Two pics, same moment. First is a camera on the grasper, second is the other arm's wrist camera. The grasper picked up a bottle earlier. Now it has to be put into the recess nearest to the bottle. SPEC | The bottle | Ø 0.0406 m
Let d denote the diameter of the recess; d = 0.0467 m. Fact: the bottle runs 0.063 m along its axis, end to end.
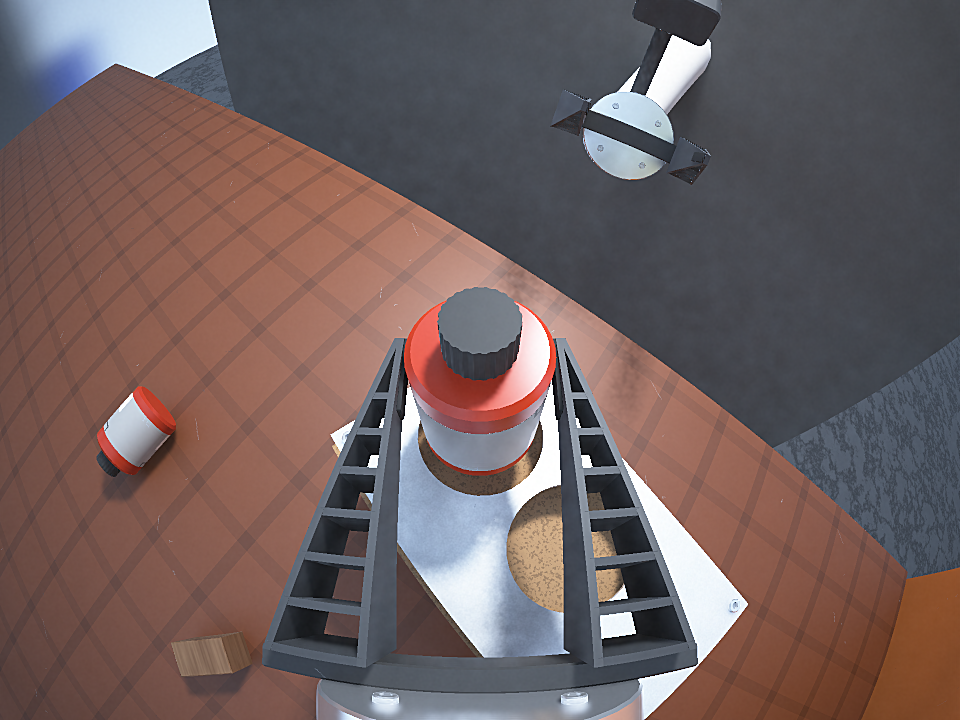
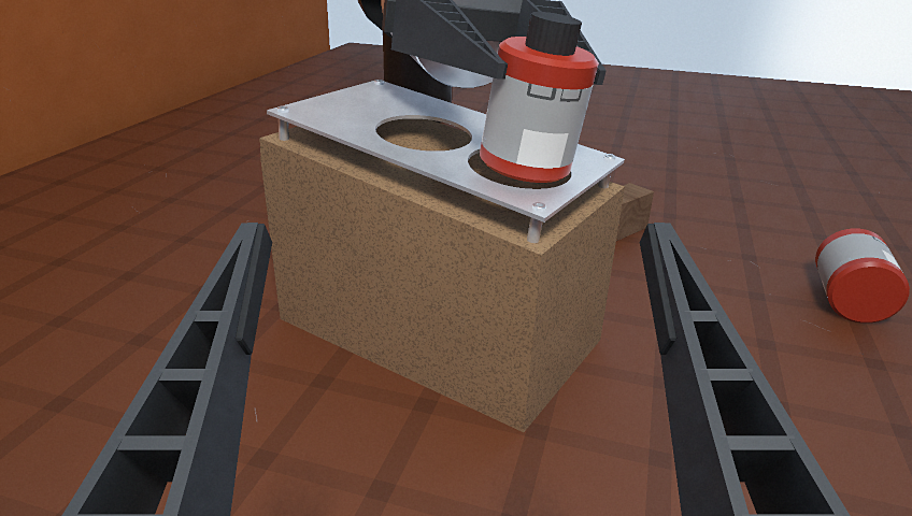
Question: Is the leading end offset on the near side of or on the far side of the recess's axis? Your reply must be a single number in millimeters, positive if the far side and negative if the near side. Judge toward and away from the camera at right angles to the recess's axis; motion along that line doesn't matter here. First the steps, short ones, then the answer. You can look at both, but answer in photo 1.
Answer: Photo 1: leading end at (480, 424), recess at (481, 434)
Photo 2: leading end at (524, 164), recess at (519, 165)
Let g be the gap along the axis, d the offset away from photo 1's camera, and s the offset to the right in photo 1
s ≈ -0.8 mm
In photo 1 it looks 3.6 mm out along the axis: 0.38 g + 0.93 d + 0.01 s = 3.6
In photo 2 it looks 0.7 mm out along the axis: 0.92 g - 0.36 d - 0.14 s = 0.7
Solving: g = 1.9 mm, d = 3.1 mm
Answer: 3.1

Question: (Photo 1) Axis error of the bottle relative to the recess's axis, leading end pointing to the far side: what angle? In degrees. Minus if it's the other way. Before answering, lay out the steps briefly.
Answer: If it were straight, the bottle would be seen about 24° from end-on
It's seen about 23° from end-on
Its back end leans 24 - 23 = 1° to the near side, so its leading end points to the far side
Answer: 1

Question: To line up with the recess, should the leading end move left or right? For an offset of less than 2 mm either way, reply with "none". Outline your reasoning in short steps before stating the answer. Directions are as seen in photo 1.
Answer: Leading end at (480, 424), recess at (481, 434)
Gap along the axis ≈ 1.9 mm
Pushed straight in, it lands at (479, 426)
Its miss has a component of 2.2 px left
Scale that way ≈ 2.71 px/mm
Offset = 2.2 / 2.71 = 0.8 mm
Answer: none

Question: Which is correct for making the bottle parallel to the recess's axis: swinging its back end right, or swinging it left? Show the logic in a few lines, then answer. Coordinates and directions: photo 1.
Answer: Leading end at (480, 424)
50 mm back along its center line: (480, 348)
If it were straight, that would be at (488, 347)
The difference has a component of 8.9 px left
At about 3.82 px/mm, that's 8.9 / 3.82 = 2.3 mm
Its back end leans asin(2.3 / 50) = 3° that way, so its leading end points right
Answer: Right
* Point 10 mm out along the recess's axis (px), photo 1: (482, 423)
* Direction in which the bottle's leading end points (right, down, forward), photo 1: [0.00, 0.54, 0.84]
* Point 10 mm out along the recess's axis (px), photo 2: (523, 144)
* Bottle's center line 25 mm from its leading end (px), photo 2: (536, 110)
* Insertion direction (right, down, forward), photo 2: [-0.11, 0.85, 0.52]
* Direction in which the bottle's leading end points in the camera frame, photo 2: [-0.15, 0.85, 0.50]
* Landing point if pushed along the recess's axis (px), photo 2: (523, 168)
